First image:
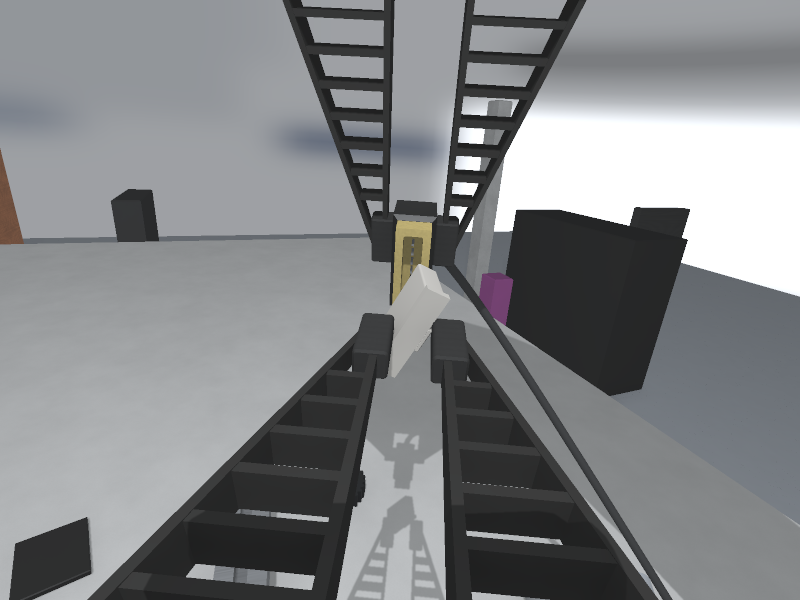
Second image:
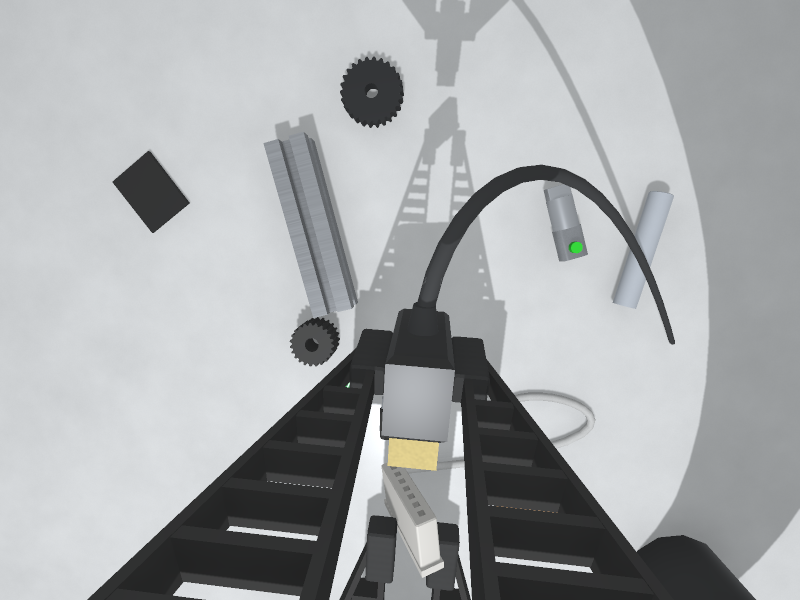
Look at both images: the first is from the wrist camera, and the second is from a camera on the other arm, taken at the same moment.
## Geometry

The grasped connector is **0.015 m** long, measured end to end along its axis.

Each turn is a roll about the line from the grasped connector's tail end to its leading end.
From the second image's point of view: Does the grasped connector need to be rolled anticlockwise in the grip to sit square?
No

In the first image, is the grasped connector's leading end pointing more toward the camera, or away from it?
Away
